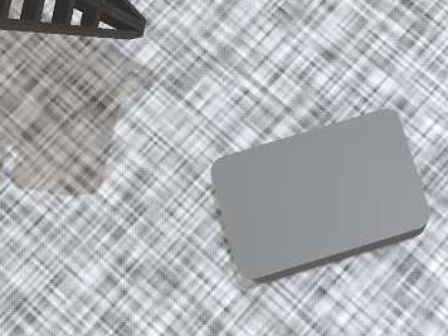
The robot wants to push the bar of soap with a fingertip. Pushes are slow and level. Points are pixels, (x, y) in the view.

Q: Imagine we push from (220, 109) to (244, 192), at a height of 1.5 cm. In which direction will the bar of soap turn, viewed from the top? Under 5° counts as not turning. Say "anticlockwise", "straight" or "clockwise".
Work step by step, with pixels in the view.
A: In the view, it goes mostly down.
The center of mass is at (322, 197).
The push's line passes left of the center of mass.
Pushing down, left of the center of mass, turns it counterclockwise.
Answer: anticlockwise
